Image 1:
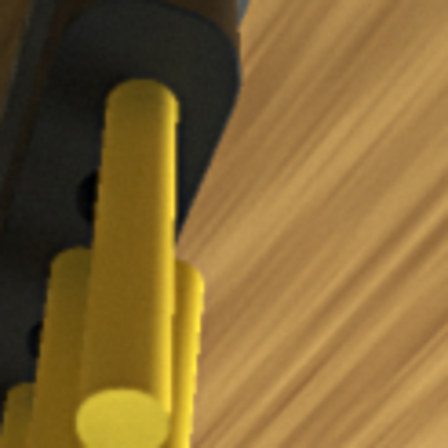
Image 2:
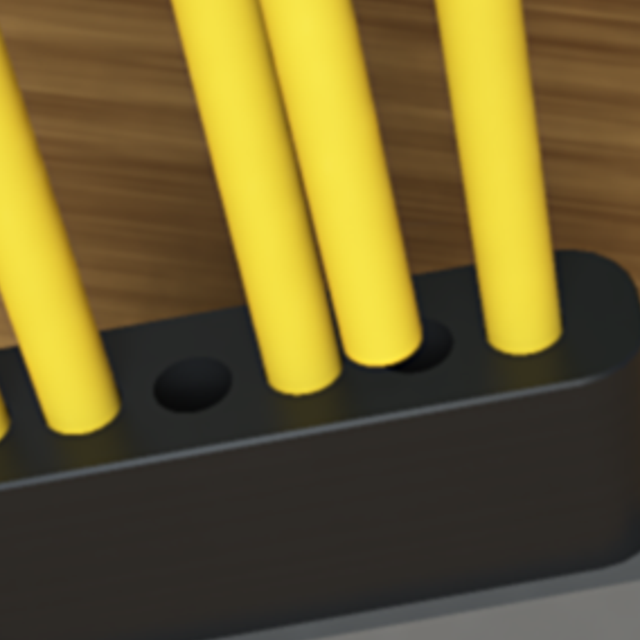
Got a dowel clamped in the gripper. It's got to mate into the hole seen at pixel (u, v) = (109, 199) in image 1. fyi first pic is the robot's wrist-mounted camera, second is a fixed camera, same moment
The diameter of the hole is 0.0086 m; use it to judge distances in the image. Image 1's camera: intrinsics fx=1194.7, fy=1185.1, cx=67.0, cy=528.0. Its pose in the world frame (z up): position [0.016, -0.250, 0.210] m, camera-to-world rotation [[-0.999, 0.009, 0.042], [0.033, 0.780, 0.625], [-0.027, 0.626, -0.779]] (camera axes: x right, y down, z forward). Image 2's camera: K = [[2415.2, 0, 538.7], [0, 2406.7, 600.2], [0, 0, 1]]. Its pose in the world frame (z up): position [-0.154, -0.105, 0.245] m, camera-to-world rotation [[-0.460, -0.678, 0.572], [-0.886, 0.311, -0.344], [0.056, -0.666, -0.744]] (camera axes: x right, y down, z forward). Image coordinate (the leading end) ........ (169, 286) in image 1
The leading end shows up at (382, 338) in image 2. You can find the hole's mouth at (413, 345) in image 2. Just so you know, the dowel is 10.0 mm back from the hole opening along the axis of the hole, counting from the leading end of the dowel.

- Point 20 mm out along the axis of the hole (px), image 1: (101, 297)
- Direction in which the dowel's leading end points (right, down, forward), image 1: [0.13, -0.73, 0.67]
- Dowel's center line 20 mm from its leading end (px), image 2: (346, 178)
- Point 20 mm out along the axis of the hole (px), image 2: (386, 200)
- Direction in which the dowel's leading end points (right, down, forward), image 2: [0.13, 0.68, 0.72]
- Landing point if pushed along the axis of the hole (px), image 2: (396, 408)
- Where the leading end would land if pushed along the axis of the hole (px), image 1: (170, 239)

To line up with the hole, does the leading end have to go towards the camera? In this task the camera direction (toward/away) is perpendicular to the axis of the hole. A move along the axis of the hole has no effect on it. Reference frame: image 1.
Yes

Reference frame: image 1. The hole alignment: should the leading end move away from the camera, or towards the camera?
Towards

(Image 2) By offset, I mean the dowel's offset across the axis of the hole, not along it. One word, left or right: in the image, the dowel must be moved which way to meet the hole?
right
